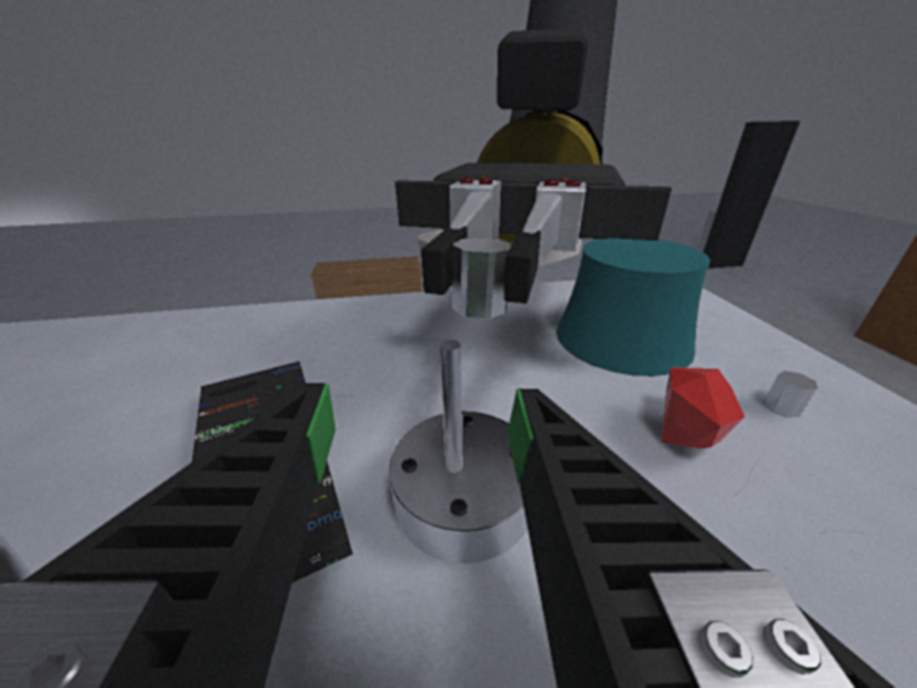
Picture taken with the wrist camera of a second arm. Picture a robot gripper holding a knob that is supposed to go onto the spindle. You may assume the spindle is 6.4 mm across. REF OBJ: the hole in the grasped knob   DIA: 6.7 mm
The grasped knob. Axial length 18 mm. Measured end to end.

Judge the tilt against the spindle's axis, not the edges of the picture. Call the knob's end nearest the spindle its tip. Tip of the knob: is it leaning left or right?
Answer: Left.
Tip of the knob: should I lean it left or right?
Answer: Right.
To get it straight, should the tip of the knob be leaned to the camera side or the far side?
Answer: Lean it 3° to the far side.
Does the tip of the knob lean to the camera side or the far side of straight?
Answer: It leans to the camera side, by 3°.
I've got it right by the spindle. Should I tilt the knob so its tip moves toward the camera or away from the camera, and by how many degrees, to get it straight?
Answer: Tip away from the camera, 3°
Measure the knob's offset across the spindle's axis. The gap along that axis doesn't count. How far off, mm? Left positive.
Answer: -9 mm
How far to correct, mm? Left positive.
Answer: 9 mm
